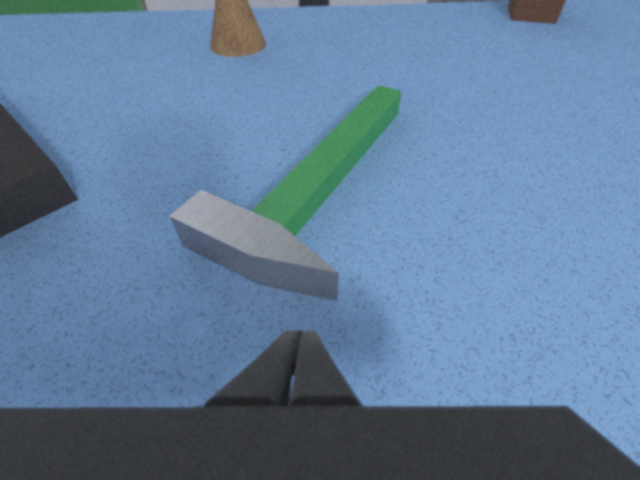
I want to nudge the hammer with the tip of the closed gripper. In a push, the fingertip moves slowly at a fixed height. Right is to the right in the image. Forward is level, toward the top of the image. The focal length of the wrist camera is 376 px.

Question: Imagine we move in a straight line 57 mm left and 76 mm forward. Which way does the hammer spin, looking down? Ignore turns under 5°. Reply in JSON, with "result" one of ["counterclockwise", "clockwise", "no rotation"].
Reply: {"result": "clockwise"}

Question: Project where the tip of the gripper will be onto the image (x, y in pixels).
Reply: (198, 204)

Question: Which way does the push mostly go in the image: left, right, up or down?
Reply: up
